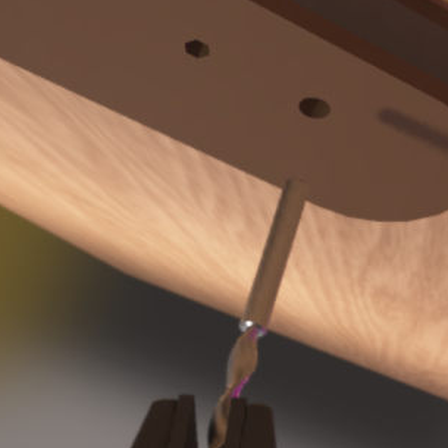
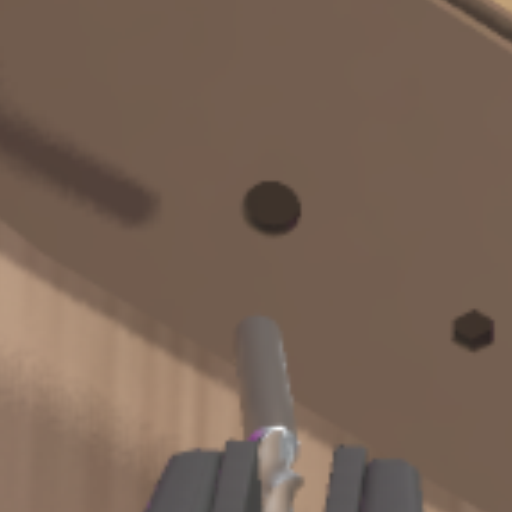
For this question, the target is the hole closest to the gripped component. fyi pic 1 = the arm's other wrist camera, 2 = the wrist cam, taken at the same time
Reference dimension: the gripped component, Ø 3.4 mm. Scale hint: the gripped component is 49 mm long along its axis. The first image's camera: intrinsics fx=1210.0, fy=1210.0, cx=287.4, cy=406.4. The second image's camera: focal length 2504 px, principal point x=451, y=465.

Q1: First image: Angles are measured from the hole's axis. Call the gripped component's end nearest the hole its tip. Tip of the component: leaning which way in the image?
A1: Right
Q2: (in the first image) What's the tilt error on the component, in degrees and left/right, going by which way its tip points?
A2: 6° right
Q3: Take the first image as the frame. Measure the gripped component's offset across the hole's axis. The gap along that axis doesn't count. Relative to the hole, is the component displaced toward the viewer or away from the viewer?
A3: Toward the viewer
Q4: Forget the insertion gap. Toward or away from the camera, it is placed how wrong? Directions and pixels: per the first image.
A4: Too much toward the camera
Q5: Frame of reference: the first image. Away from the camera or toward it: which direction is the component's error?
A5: Toward the camera.
